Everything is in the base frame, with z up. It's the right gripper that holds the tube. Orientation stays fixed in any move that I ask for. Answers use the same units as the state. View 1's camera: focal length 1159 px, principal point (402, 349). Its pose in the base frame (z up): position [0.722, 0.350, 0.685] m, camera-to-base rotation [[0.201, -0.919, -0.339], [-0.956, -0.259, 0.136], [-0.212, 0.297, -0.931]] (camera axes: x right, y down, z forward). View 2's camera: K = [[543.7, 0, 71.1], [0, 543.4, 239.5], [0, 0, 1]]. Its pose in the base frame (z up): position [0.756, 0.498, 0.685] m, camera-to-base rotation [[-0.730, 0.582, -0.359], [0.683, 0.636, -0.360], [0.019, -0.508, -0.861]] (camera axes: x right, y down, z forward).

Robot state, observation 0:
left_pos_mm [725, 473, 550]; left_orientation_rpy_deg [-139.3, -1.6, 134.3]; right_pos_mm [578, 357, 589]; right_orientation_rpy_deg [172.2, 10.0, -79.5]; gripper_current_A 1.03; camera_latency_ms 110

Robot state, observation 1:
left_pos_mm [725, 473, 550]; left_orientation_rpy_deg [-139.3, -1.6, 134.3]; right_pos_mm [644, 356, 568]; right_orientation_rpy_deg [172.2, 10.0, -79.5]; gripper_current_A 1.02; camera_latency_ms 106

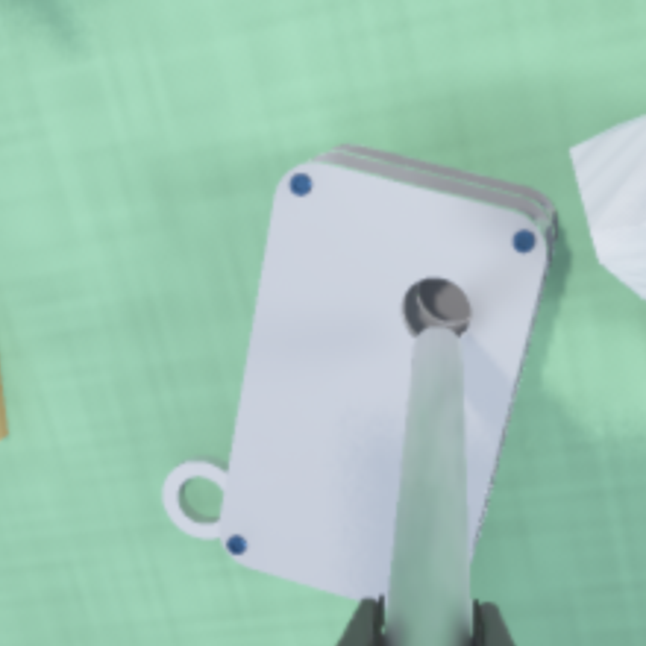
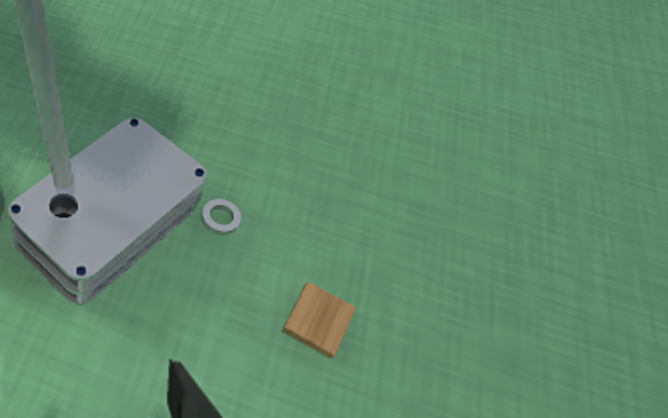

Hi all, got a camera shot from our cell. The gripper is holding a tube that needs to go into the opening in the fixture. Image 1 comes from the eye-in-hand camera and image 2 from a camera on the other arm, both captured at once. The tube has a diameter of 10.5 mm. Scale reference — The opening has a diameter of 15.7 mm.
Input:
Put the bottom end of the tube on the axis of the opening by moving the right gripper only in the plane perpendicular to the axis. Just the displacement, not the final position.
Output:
[4, 4, 0]
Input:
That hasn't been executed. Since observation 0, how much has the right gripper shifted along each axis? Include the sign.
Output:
[66, -1, -21]
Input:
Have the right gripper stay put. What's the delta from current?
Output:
[0, 0, 0]
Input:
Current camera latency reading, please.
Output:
106 ms
